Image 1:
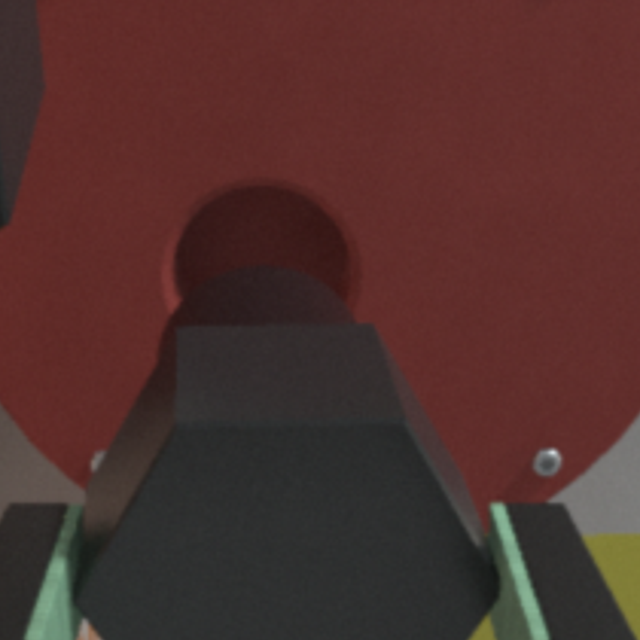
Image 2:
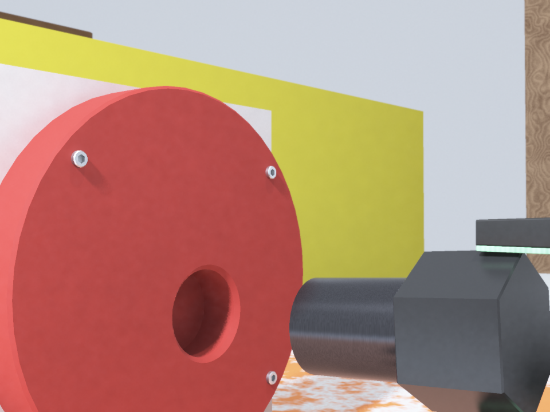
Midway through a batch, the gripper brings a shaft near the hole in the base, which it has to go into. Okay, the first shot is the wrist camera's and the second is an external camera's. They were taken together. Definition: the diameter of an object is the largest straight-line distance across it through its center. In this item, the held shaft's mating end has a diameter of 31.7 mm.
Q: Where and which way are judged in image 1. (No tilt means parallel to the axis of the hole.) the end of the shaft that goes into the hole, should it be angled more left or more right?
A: right

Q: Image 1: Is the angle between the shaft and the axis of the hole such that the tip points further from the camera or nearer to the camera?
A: nearer

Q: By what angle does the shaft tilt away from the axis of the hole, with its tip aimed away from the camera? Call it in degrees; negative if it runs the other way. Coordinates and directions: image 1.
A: -2
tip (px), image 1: [261, 367]
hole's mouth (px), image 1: [261, 276]
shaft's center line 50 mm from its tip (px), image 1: [280, 516]
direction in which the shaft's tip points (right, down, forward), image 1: [-0.06, -0.41, 0.91]
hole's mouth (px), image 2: [207, 313]
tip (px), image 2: [317, 325]
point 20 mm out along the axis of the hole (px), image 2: [248, 318]
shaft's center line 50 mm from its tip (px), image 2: [461, 332]
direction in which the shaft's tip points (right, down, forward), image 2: [-0.80, 0.06, 0.60]
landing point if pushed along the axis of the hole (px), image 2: [207, 313]
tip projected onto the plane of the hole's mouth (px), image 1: [262, 275]
